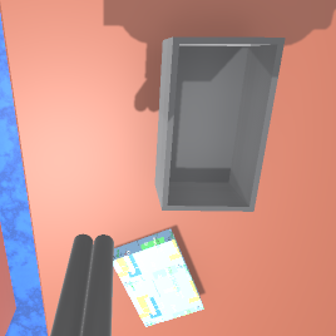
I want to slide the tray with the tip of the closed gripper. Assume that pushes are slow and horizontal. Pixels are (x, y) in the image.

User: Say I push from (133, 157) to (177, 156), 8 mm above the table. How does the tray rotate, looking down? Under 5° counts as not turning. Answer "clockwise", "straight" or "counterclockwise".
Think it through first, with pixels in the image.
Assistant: In the image, it goes mostly right.
The center of mass is at (205, 123). Projected to the push's height, it's at (202, 120).
The push's line passes below the center of mass.
Pushing right, below the center of mass, turns it counterclockwise.
Answer: counterclockwise
